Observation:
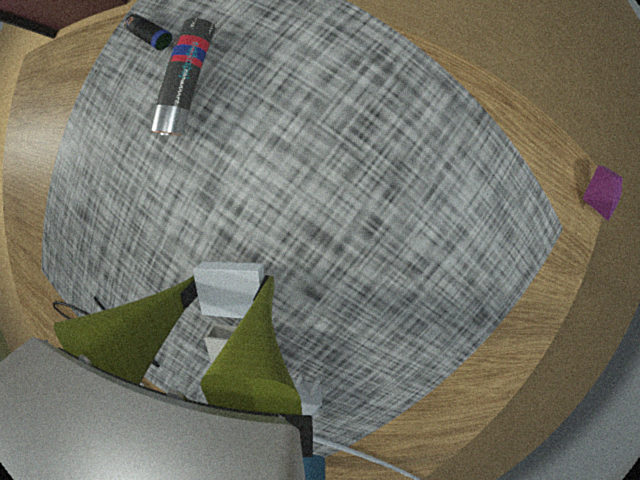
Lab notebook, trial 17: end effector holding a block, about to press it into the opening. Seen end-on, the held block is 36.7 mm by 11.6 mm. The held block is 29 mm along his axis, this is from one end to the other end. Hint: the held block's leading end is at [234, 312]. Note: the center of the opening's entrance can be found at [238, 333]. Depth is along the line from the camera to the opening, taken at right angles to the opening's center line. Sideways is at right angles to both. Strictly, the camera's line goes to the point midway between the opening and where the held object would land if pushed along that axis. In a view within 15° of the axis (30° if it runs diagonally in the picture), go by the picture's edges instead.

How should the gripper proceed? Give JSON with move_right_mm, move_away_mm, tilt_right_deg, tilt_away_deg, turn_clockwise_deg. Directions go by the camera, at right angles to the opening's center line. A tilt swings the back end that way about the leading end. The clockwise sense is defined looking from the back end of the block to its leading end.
{"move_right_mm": 0.1, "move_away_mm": -0.1, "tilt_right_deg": 0, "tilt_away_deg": 0, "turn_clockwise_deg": 0}
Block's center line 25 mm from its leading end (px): [228, 273]
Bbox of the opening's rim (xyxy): [207, 325, 270, 342]
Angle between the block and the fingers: 90.0°
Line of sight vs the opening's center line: 53.7°
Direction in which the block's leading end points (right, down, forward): [0.00, 0.97, 0.24]
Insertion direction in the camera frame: [0.00, 0.97, 0.24]
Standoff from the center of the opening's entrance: 15.4 mm
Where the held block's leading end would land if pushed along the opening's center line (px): [238, 333]
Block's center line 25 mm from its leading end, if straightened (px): [228, 273]
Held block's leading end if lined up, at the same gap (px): [234, 312]
